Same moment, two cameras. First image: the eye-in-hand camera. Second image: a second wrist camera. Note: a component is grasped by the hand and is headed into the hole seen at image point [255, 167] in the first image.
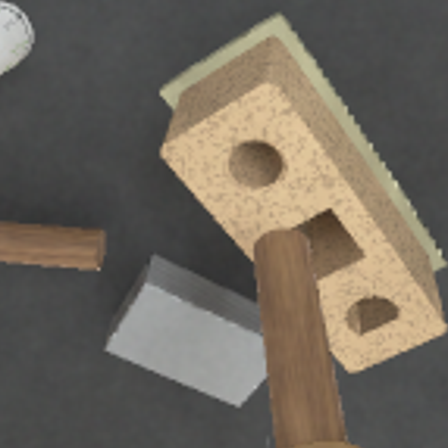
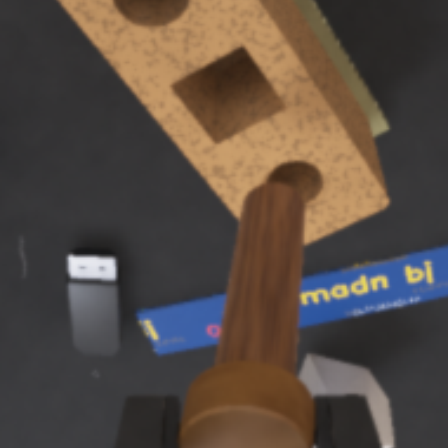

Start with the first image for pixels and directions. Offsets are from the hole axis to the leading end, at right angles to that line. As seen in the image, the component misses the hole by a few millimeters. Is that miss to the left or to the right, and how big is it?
To the right, 7.3 mm

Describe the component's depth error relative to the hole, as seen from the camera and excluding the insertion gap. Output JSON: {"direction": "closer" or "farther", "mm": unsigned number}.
{"direction": "farther", "mm": 9.5}

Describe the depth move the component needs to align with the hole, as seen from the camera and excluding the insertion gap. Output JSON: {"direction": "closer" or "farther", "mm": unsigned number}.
{"direction": "closer", "mm": 9.5}

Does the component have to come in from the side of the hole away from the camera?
Yes

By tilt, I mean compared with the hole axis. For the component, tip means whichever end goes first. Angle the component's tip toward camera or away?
away

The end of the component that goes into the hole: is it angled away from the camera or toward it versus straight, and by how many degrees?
Toward the camera, 8°

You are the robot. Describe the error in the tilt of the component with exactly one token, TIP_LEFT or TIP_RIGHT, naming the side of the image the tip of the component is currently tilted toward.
TIP_LEFT

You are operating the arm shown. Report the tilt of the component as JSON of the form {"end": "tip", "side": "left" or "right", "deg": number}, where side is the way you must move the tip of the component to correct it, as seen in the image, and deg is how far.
{"end": "tip", "side": "right", "deg": 7}

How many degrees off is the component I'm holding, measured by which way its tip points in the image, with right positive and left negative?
-7°
